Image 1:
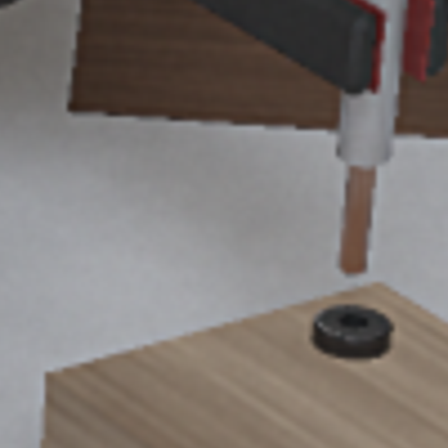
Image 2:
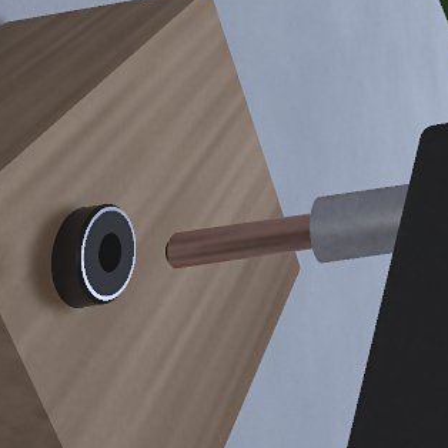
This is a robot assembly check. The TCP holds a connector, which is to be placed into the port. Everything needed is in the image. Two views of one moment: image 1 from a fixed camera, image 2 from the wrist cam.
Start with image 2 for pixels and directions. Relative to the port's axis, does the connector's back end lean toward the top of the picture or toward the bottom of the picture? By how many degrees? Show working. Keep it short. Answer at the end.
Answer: Tip at x=171, y=251
20 mm back along its center line: x=337, y=227
If it were straight, that would be at x=335, y=226
The difference has a component of 1.2 px toward the bottom of the picture
At about 9.02 px/mm, that's 1.2 / 9.02 = 0.1 mm
Its back end leans asin(0.1 / 20) = 0° that way
=> 0°
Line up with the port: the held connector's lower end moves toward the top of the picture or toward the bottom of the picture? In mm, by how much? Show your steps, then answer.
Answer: Tip at x=171, y=251, port at x=109, y=252
Gap along the axis ≈ 7.7 mm
Pushed straight in, it lands at x=109, y=260
Its miss has a component of 8.1 px toward the bottom of the picture
Scale that way ≈ 8.94 px/mm
Offset = 8.1 / 8.94 = 0.9 mm
=> 0.9 mm up
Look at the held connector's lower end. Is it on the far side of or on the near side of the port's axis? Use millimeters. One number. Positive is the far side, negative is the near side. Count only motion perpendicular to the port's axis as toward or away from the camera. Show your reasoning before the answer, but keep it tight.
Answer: Image 2: tip at x=171, y=251, port at x=109, y=252
Image 1: tip at x=351, y=271, port at x=353, y=321
Let g be the gap along the axis, d the offset away from image 2's camera, and s the offset downward in image 2
s ≈ 0.9 mm
In image 2 it looks 6.4 mm out along the axis: 0.84 g + 0.55 d = 6.4
In image 1 it looks 6.9 mm out along the axis: 0.9 g - 0.44 d - 0.06 s = 6.9
Solving: g = 7.7 mm, d = -0.1 mm
=> -0.1
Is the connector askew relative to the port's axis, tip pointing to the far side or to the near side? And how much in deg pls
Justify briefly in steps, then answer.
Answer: Tip at x=171, y=251
20 mm back along its center line: x=337, y=227
If it were straight, that would be at x=335, y=226
The difference has a component of 2.2 px to the far side
At about 3.04 px/mm, that's 2.2 / 3.04 = 0.7 mm
Its back end leans asin(0.7 / 20) = 2° that way, so its tip points to the near side
=> 2° to the near side
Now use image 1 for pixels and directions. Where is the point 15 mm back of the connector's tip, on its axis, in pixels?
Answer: x=361, y=174
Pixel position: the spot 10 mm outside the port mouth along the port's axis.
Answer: x=359, y=257
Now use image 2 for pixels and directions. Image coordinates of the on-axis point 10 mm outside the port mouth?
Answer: x=190, y=240
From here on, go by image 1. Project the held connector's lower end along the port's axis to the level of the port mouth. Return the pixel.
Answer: x=346, y=320
